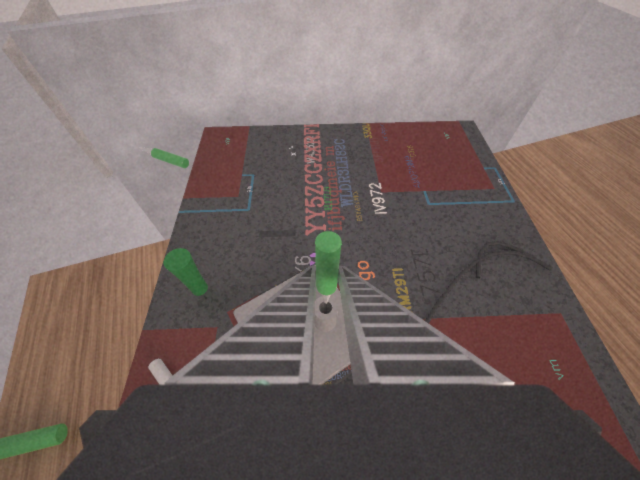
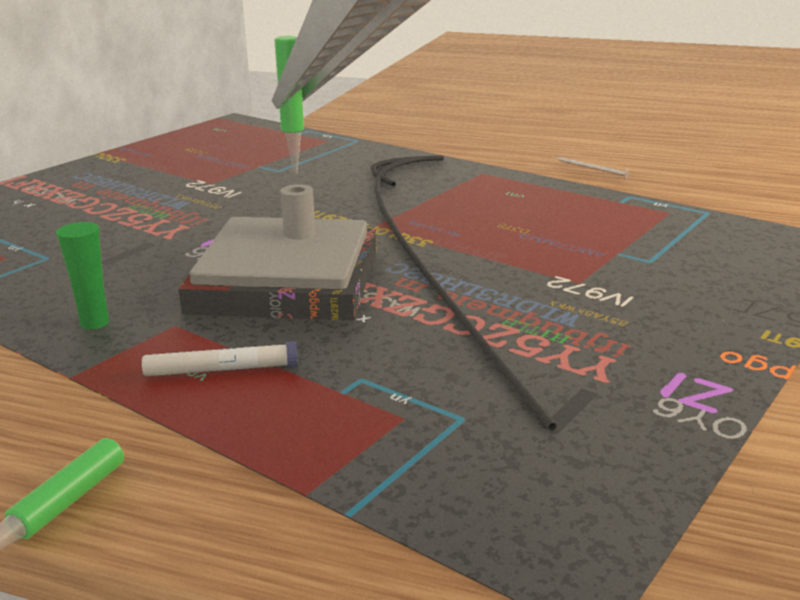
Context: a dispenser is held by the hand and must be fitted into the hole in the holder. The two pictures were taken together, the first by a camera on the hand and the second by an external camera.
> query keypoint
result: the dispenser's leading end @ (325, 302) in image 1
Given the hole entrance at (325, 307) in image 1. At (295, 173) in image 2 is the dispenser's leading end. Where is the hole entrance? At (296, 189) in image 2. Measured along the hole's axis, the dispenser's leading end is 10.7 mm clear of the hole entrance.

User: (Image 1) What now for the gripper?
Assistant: It's lined up and straight, so push it straight in.

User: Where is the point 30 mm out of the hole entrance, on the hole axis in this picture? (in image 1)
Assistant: (326, 291)

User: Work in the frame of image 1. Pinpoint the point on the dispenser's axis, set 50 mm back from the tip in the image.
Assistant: (327, 270)

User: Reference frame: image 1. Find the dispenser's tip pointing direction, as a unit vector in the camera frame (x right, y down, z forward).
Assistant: [0.00, 0.57, 0.82]

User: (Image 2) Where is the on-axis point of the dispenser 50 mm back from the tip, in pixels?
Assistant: (290, 93)

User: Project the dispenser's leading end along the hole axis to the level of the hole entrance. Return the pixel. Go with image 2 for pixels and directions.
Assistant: (296, 189)

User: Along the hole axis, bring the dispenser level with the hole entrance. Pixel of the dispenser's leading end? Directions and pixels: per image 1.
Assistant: (325, 307)
